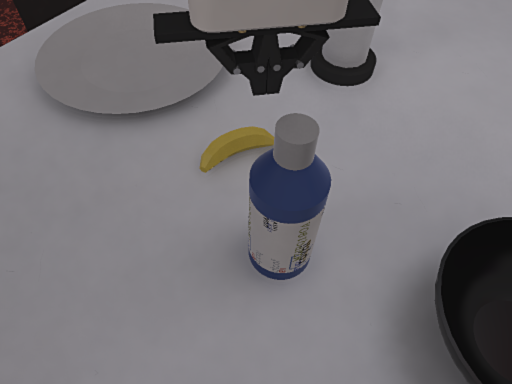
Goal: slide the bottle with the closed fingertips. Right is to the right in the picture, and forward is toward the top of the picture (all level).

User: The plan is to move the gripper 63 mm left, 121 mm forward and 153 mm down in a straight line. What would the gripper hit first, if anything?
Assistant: Nothing
